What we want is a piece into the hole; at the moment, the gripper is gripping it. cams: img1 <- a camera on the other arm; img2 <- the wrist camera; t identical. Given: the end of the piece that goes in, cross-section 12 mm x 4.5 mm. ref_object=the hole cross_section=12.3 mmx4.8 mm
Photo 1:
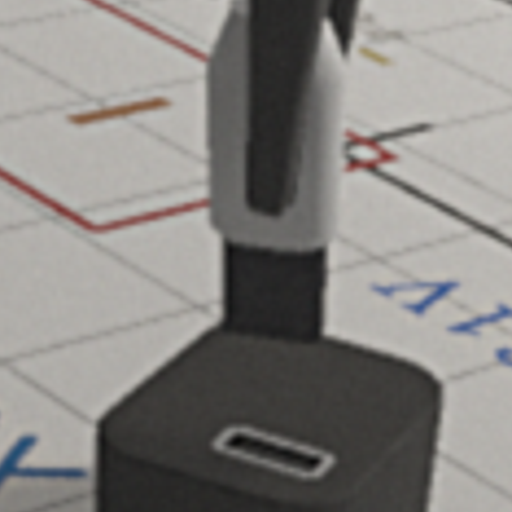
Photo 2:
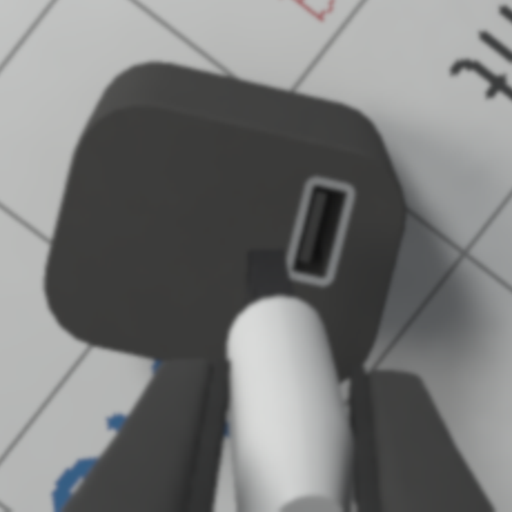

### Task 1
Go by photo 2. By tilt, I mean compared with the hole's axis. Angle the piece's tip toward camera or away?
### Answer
away
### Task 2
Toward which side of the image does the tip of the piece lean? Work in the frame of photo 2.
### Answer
Left
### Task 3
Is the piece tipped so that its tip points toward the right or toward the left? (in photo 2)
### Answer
Its tip points toward the left.
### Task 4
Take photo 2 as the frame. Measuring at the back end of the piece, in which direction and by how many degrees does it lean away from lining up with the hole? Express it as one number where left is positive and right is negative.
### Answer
-5°
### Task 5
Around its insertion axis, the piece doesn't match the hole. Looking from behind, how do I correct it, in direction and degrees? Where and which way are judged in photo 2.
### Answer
Clockwise by 12°
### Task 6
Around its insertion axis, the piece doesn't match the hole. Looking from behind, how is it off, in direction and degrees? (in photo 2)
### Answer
Counter-clockwise by 12°
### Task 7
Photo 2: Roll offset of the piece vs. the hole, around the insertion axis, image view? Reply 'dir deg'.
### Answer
ccw 12
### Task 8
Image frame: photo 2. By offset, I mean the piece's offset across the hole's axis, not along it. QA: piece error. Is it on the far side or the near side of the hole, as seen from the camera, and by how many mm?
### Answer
Far side, 1.7 mm
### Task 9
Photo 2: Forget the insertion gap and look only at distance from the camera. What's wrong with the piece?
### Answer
Too far from the camera.
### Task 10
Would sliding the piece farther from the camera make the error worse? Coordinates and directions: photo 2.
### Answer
Yes
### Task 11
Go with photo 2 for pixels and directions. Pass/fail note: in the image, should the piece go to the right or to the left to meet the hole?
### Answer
To the right
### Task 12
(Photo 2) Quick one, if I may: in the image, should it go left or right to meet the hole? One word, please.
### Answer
right
